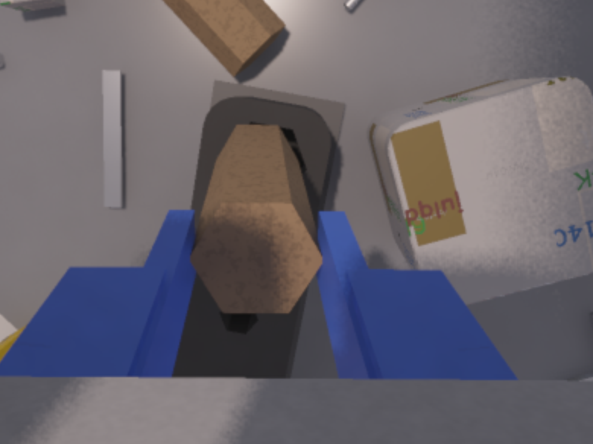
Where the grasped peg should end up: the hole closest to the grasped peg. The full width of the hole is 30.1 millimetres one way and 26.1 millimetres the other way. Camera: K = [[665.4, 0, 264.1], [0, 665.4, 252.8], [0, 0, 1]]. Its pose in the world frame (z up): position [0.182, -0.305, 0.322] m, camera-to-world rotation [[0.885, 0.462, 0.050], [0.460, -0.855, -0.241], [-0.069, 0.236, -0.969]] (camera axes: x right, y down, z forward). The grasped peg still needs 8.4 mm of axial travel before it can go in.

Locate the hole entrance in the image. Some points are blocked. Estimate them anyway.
(265, 162)
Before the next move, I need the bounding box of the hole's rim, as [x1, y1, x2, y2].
[225, 122, 305, 200]
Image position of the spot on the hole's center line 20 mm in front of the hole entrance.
(261, 168)
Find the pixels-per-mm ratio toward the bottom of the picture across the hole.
2.8
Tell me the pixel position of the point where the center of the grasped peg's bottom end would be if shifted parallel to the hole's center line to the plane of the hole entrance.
(259, 158)
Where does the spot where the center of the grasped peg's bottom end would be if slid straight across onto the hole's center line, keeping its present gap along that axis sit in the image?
(263, 164)
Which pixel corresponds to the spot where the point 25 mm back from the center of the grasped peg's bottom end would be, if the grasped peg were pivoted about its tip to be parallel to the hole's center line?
(250, 168)
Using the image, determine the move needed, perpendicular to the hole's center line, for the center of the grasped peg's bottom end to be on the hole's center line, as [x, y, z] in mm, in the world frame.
[2.6, -0.2, 0.0]
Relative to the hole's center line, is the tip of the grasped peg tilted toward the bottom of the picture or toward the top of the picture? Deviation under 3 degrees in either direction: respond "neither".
Up
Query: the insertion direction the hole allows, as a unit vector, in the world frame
[0.00, 0.00, -1.00]
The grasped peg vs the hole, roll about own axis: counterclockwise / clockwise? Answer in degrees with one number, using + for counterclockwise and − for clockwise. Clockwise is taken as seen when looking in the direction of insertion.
9
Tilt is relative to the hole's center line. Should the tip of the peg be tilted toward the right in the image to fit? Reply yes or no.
yes
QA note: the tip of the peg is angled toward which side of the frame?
Left
